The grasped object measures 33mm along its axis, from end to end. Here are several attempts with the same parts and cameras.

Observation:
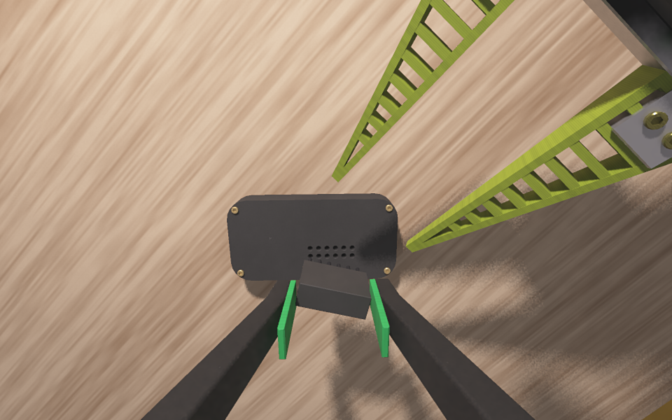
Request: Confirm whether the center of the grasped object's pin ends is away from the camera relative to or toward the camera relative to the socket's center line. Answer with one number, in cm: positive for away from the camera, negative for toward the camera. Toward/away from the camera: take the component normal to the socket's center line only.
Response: -0.2
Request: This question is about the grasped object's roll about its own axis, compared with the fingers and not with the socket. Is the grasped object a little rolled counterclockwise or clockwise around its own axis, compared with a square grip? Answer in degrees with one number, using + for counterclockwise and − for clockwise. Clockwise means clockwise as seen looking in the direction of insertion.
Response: -14
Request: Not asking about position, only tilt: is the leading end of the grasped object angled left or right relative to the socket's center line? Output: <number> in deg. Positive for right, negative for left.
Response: 0
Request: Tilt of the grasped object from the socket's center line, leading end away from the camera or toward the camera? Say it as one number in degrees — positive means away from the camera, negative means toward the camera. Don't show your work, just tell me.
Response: -1
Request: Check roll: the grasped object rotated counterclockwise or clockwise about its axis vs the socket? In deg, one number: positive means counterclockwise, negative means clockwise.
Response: -14
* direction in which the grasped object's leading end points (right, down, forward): [-0.02, -0.27, 0.96]

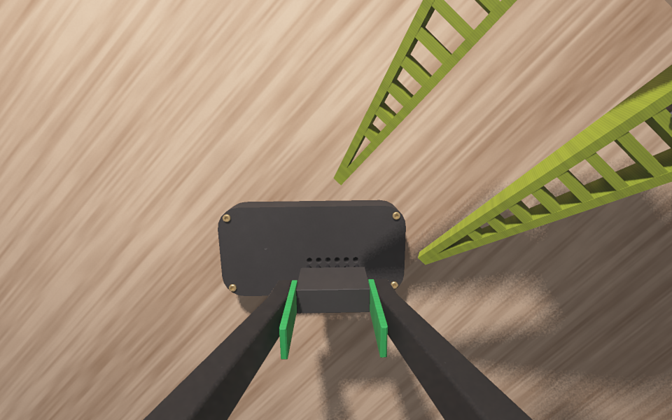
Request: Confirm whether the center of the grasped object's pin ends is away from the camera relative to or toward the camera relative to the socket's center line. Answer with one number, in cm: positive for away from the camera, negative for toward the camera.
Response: 0.0
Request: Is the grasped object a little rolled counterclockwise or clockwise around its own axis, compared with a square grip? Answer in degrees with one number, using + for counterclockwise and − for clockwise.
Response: 0
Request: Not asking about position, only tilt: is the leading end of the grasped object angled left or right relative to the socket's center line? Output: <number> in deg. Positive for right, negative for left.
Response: 0
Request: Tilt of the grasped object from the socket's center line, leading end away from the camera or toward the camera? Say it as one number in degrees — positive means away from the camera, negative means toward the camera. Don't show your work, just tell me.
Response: 0
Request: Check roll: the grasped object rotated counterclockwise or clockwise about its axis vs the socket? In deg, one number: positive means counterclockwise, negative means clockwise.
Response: 0
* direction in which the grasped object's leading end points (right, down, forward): [-0.02, -0.22, 0.98]

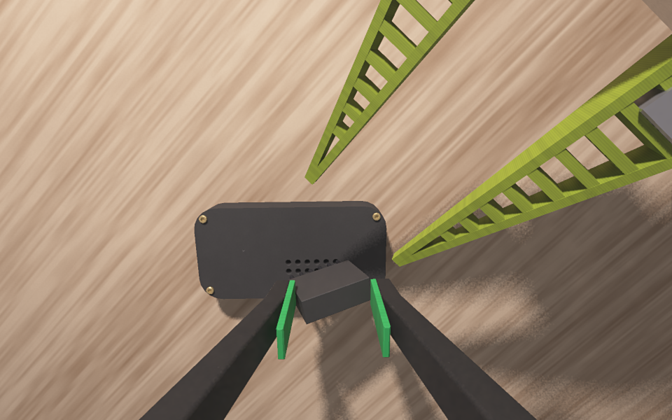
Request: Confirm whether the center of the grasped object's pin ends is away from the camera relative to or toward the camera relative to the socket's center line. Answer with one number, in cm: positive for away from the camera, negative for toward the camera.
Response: 0.1
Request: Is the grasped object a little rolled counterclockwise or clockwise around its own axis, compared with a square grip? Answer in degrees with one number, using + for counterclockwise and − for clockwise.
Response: 10
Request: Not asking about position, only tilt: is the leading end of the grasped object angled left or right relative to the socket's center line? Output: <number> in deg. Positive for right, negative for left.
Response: -20
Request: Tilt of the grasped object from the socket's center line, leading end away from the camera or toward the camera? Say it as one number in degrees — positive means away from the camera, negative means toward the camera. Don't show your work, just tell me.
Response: 4
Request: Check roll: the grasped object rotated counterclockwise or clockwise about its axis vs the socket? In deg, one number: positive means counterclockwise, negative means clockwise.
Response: 10
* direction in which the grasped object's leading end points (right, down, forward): [-0.36, -0.18, 0.92]

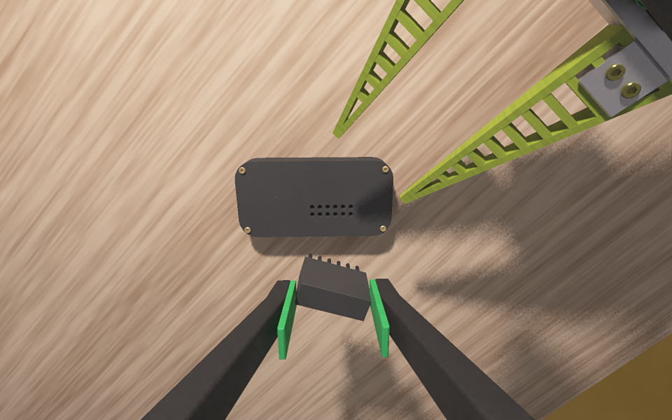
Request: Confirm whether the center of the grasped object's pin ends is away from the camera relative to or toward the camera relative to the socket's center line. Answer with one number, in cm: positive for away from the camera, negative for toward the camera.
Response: 1.4
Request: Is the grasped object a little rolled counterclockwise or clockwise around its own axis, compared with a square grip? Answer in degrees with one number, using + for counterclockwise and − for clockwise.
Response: -18
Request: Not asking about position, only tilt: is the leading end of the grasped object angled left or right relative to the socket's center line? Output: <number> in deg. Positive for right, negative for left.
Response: 0
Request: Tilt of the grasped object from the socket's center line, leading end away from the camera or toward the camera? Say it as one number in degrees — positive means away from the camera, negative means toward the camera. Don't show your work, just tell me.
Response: -2
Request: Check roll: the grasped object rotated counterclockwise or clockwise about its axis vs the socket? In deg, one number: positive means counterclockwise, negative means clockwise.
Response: -18
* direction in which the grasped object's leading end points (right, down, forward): [-0.02, -0.33, 0.94]

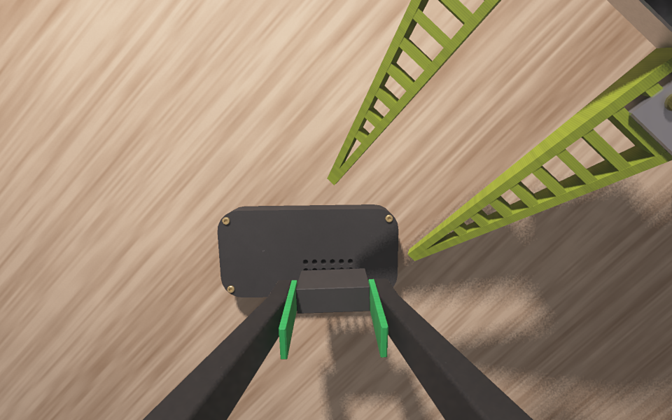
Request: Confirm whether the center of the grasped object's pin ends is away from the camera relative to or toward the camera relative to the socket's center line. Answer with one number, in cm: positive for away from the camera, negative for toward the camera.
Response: -0.1
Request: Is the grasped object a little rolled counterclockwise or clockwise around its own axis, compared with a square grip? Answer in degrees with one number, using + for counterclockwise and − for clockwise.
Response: 2
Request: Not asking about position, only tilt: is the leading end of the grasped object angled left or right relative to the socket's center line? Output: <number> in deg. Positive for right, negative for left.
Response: 1
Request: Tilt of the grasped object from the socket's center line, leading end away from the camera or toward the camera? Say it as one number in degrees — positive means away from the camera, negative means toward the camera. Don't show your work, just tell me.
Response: 1
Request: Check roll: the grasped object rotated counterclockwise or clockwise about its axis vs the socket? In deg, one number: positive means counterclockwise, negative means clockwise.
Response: 2
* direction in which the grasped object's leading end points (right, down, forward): [0.00, -0.15, 0.99]

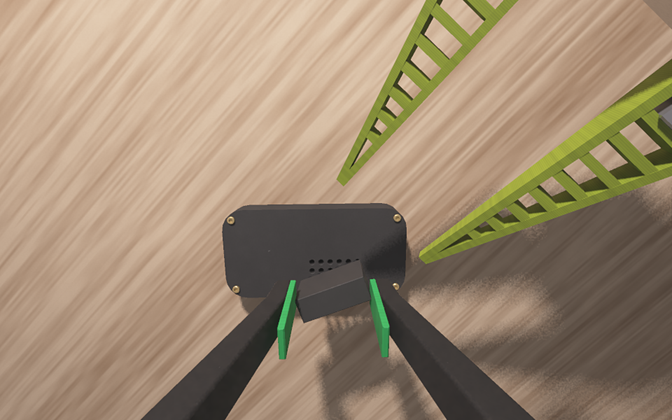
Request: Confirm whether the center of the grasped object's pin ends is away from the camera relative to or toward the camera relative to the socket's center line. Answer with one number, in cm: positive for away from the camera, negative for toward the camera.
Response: 0.0
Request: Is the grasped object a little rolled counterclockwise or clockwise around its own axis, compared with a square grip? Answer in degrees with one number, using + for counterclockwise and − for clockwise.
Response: 20
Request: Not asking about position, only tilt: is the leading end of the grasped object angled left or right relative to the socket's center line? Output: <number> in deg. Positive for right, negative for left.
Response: 2
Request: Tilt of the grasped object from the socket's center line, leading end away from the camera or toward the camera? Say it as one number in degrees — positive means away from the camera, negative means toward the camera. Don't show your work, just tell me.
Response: 3
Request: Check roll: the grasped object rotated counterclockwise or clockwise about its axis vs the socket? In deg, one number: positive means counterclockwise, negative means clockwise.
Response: 20
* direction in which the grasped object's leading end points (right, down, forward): [0.01, -0.15, 0.99]

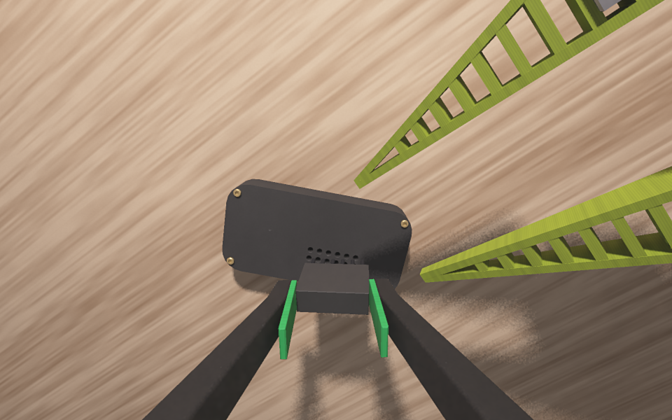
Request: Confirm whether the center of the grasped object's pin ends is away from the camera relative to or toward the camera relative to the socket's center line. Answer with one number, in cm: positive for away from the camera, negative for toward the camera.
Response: -0.1
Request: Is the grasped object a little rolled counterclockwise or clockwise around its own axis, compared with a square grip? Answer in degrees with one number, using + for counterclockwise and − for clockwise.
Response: 0
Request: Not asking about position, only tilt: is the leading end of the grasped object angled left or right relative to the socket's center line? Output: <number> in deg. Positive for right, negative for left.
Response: 3
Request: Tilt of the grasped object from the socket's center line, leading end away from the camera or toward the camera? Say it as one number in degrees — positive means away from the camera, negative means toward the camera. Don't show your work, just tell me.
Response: -4
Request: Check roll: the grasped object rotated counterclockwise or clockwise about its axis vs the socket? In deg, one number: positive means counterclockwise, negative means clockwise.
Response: 11
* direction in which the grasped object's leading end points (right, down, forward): [0.09, -0.35, 0.93]

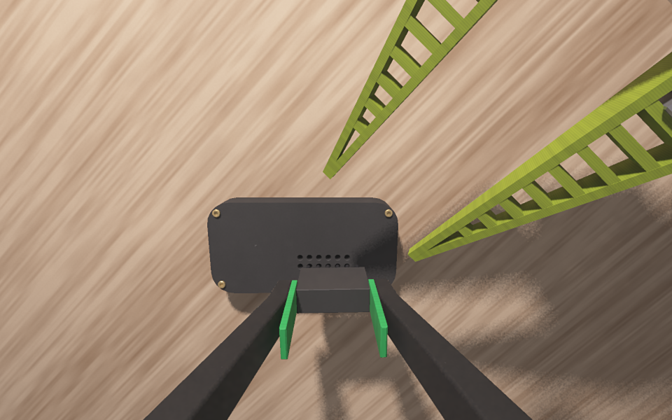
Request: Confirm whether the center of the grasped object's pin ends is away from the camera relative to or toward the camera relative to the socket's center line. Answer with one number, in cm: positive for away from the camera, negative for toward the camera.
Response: 0.2
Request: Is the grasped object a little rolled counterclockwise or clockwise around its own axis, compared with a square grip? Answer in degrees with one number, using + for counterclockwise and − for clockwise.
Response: 0
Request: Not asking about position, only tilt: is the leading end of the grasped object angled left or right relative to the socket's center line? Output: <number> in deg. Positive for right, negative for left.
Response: 0
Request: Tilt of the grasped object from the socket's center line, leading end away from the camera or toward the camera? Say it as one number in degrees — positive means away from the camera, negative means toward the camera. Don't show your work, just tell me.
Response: 0
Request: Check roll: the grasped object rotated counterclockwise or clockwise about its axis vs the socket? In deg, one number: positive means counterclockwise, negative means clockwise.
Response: 1
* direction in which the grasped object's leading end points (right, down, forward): [-0.02, -0.21, 0.98]
